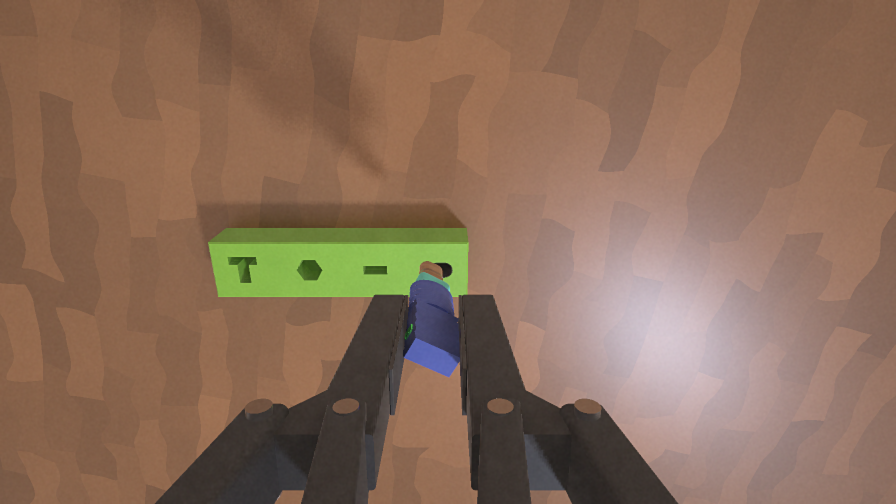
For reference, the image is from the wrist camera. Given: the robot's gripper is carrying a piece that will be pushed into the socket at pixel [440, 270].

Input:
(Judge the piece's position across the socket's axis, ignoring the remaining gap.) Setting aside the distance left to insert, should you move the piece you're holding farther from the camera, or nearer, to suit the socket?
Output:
Farther

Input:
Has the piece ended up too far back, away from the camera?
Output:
No

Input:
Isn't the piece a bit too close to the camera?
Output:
Yes

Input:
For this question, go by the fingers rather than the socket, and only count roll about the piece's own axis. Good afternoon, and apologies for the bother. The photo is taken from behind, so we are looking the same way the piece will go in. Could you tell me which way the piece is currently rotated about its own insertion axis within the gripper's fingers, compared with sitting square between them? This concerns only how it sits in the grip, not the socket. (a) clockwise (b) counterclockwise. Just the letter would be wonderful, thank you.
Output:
a

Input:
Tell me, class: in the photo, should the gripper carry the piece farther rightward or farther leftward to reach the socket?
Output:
It should carry it farther rightward.

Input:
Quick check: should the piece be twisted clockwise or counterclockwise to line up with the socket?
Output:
counterclockwise

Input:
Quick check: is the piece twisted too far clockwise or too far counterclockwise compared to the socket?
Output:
clockwise

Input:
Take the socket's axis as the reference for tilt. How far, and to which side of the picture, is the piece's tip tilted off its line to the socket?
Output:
2° to the left
